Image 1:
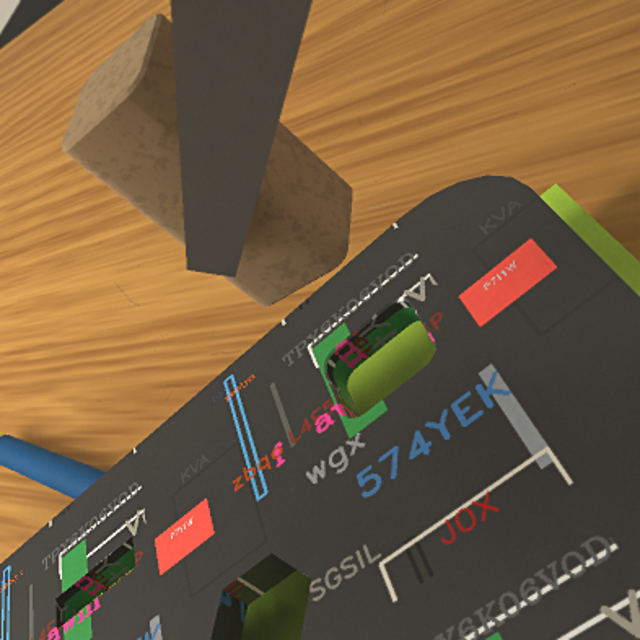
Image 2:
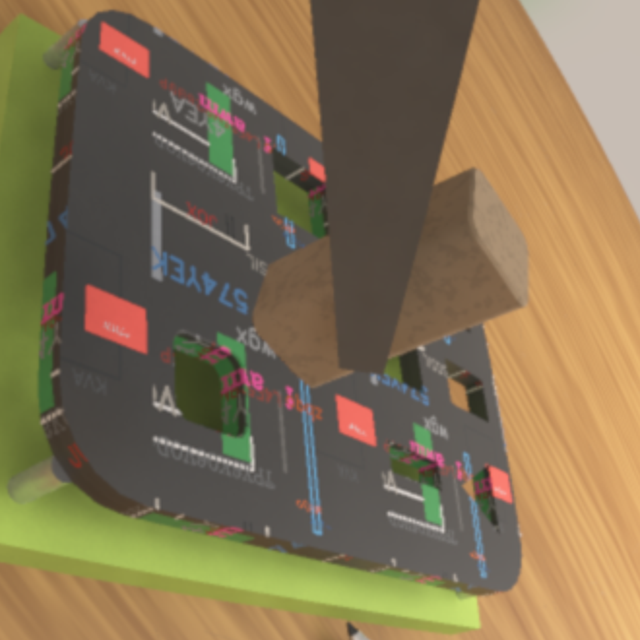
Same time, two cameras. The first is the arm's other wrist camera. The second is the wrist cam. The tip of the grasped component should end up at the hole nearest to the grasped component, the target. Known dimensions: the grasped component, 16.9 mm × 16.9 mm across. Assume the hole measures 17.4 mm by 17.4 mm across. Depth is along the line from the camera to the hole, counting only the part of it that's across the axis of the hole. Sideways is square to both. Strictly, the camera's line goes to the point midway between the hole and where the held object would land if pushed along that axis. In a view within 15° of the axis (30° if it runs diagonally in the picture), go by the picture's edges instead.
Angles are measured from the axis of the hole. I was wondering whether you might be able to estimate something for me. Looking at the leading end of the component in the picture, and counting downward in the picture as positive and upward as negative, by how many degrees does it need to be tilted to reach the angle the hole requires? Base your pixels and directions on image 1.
+1.8°
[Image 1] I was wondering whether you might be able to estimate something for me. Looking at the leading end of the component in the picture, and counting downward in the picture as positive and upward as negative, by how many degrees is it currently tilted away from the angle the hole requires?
-1.8°
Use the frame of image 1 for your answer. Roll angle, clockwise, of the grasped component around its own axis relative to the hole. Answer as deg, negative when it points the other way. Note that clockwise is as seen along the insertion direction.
22.9
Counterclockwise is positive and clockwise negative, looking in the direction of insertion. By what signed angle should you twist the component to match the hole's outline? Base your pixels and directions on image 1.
+22.9°
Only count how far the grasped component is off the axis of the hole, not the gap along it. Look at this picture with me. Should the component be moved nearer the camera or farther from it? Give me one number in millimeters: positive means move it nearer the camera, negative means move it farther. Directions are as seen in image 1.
-1 mm
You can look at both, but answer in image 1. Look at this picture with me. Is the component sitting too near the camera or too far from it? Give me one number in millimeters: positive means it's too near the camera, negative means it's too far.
+1 mm
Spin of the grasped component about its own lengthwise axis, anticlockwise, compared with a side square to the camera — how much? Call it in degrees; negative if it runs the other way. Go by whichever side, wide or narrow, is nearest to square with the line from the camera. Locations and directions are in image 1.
-34.6
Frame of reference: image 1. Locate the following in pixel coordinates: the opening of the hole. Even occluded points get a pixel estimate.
(376, 357)
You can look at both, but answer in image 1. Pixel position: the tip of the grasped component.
(307, 248)
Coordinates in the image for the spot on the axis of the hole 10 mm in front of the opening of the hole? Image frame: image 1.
(337, 322)
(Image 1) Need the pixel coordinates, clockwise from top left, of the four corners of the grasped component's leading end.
(272, 236), (353, 184), (347, 262), (261, 310)
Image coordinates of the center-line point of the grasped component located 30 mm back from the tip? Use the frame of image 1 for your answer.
(155, 120)
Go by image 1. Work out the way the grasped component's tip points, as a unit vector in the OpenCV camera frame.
[0.75, 0.50, 0.42]
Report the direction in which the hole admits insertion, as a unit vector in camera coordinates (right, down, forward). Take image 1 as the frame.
[0.73, 0.52, 0.45]
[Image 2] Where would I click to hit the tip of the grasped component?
(290, 325)
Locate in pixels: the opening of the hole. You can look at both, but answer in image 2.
(211, 384)
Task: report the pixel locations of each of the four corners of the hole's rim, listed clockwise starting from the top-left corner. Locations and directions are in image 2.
(174, 327), (242, 356), (247, 440), (177, 415)
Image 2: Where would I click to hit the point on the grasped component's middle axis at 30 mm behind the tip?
(452, 255)
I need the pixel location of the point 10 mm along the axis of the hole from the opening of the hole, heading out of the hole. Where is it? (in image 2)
(251, 364)
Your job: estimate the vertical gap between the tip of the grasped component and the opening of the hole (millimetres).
24 mm
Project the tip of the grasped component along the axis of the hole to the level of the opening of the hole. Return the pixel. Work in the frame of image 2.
(190, 376)
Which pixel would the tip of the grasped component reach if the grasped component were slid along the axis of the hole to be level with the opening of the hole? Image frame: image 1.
(402, 335)
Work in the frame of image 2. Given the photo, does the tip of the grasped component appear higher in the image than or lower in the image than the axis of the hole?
higher
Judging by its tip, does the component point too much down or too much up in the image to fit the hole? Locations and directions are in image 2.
up
